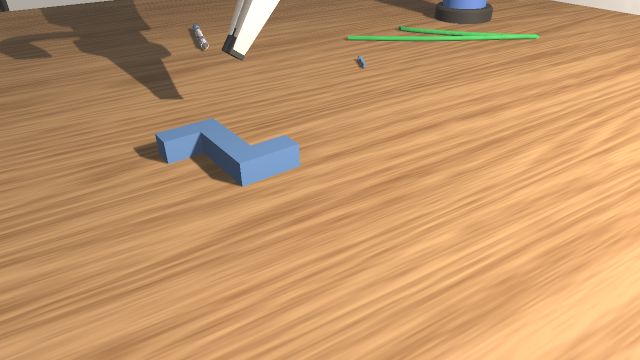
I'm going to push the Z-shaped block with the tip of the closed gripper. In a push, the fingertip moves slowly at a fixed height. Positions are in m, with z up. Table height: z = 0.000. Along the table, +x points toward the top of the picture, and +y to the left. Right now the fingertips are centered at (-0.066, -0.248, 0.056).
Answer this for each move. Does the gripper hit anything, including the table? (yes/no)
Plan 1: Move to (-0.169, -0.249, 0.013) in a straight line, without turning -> yes
